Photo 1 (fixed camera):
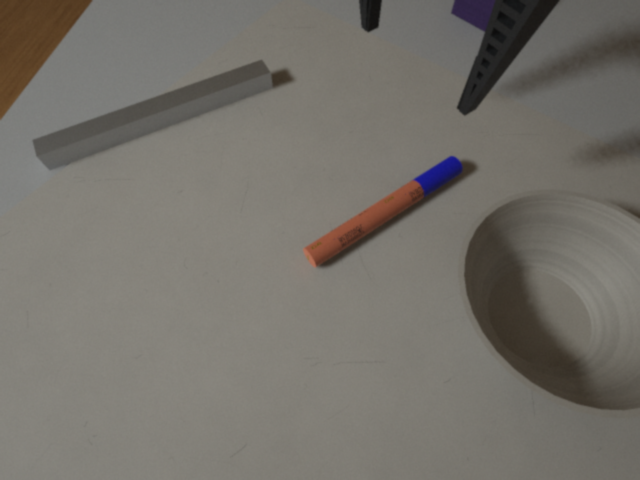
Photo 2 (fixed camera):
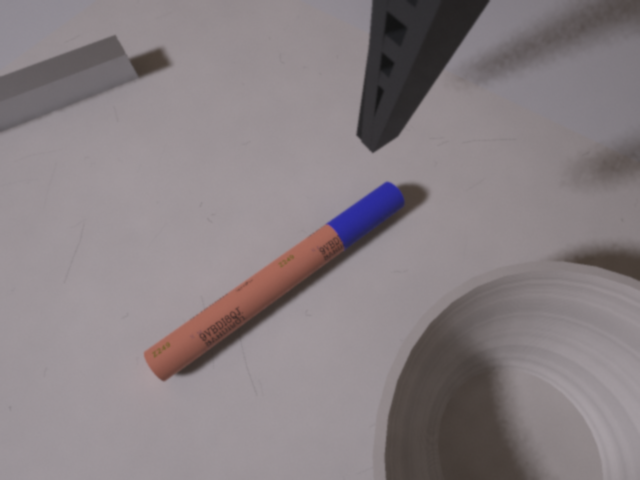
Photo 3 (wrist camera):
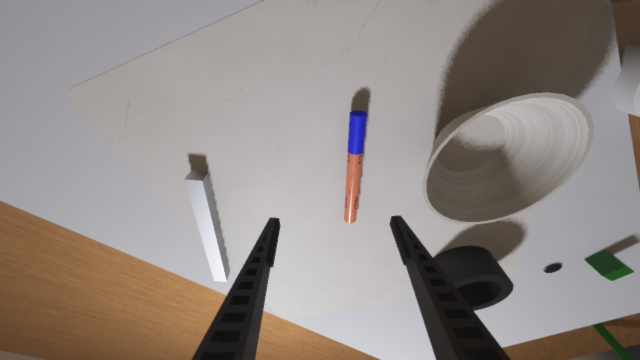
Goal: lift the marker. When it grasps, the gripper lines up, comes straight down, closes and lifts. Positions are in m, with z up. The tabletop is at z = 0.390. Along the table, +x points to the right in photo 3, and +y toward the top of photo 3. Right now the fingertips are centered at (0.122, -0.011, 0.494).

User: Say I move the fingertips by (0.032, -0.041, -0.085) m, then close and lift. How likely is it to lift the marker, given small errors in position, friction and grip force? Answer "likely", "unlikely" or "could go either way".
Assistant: unlikely

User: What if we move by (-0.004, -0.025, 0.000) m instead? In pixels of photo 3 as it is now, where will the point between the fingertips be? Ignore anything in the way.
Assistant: (328, 243)

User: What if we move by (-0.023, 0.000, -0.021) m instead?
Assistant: (303, 201)

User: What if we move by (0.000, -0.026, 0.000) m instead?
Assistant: (333, 244)

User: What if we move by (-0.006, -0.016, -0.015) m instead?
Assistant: (325, 220)
